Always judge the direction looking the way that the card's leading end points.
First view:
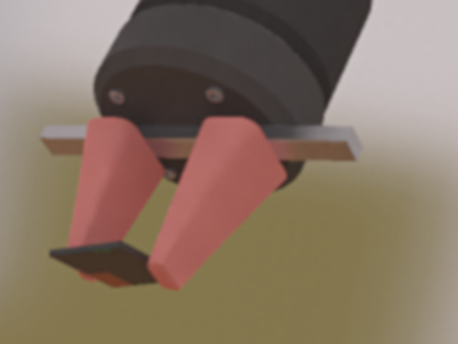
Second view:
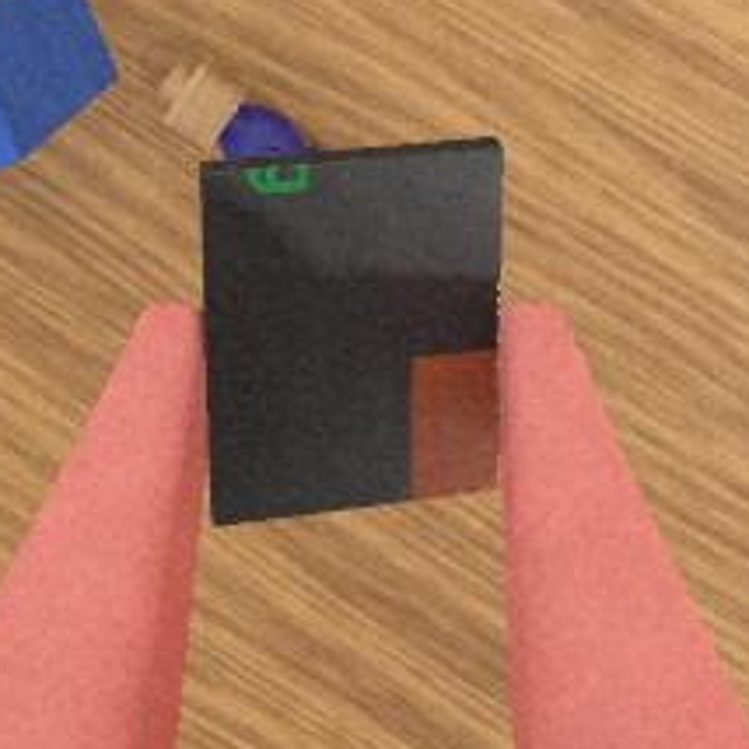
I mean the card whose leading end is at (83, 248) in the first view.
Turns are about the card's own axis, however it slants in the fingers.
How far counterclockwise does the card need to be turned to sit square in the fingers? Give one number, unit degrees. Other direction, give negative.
10.2
